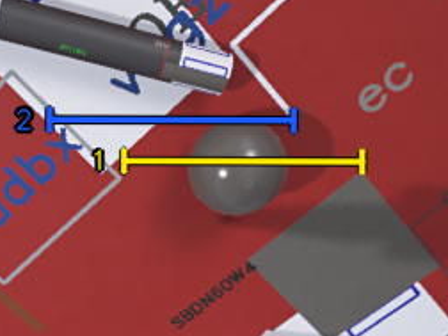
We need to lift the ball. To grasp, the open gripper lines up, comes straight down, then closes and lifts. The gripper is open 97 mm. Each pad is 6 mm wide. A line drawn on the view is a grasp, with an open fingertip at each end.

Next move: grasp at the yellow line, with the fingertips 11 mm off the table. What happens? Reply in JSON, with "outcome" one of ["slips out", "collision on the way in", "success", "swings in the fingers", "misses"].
{"outcome": "success"}
